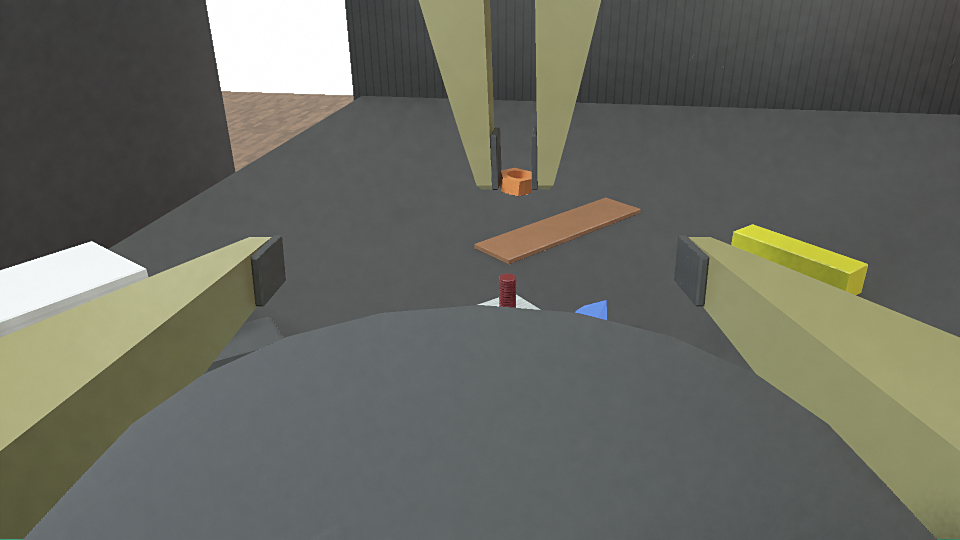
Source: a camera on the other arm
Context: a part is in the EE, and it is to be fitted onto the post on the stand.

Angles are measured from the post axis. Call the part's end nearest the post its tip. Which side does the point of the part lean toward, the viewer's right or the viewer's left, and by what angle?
The viewer's left, 5°

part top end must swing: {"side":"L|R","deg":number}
{"side":"L","deg":5}

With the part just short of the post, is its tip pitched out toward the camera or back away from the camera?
Back away from the camera

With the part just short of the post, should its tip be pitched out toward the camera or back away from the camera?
Out toward the camera

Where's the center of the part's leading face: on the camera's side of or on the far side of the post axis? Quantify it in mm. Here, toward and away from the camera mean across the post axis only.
far side, 0.3 mm

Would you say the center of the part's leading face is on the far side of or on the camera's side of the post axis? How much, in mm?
far side, 0.3 mm

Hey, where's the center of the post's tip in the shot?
(507, 277)

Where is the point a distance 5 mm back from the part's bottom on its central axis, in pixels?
(517, 174)

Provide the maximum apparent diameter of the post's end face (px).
17 px

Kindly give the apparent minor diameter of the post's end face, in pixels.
8 px

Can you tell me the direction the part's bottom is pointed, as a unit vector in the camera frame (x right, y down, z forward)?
[-0.07, 0.86, 0.50]

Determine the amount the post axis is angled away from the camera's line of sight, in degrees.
64°

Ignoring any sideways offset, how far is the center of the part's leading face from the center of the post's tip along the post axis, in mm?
30.6 mm

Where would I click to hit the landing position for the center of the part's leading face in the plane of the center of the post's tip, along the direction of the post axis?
(514, 276)

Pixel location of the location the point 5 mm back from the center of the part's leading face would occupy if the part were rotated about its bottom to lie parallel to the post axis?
(515, 174)
